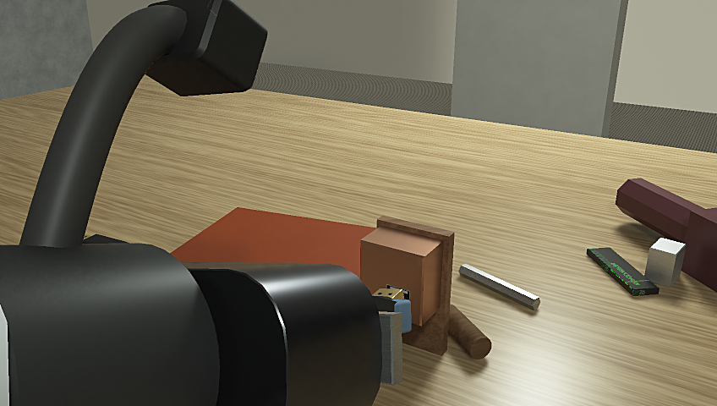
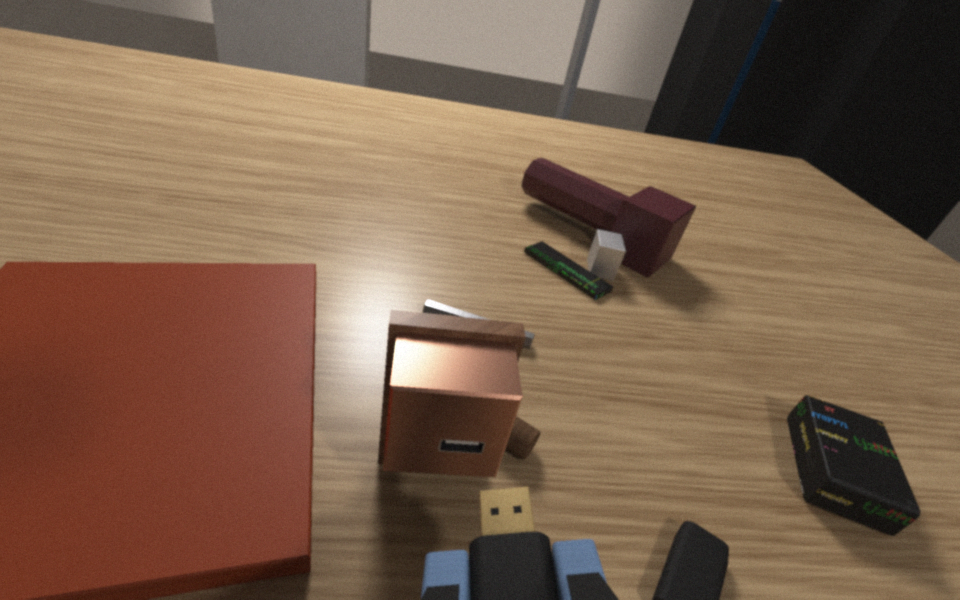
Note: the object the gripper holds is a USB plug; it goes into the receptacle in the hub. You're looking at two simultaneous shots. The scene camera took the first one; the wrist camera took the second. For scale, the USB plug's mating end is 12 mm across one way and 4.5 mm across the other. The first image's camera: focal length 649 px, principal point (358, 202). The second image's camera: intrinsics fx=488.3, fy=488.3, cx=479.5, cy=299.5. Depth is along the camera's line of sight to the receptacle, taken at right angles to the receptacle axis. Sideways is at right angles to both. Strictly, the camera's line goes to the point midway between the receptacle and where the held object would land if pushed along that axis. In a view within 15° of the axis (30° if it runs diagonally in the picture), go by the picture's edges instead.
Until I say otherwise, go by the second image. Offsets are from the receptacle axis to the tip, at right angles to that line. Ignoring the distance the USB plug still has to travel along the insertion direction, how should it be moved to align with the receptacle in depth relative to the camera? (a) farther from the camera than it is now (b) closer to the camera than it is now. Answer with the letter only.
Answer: a
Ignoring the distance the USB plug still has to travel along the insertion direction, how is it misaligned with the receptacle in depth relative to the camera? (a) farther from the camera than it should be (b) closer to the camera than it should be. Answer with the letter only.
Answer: b
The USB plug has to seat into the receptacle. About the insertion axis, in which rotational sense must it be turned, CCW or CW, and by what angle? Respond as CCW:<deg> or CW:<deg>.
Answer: CW:15
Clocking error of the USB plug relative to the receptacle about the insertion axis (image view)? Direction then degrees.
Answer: CCW 15 deg
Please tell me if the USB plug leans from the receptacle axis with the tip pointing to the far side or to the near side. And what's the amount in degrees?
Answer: 0 degrees
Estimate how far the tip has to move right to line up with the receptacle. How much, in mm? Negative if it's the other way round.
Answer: -11
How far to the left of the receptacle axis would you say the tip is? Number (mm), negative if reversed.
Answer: -11
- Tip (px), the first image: (392, 293)
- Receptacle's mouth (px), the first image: (397, 292)
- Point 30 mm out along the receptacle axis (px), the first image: (366, 320)
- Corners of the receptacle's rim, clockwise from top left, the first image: (386, 284), (409, 291), (409, 300), (386, 293)
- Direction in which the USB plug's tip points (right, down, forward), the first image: [0.52, -0.31, 0.80]
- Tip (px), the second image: (504, 493)
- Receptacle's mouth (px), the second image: (461, 446)
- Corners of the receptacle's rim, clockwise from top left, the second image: (441, 439), (484, 442), (481, 453), (439, 450)
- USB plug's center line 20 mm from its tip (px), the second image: (512, 580)
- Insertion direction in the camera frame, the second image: [-0.05, -0.61, 0.79]
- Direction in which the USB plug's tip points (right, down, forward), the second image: [-0.05, -0.61, 0.79]
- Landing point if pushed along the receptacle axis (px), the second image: (497, 421)
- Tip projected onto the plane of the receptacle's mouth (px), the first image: (414, 274)
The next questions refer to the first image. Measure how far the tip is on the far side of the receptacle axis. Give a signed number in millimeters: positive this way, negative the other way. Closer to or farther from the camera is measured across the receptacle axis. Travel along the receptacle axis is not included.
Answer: -15
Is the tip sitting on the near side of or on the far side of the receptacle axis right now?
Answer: Near side
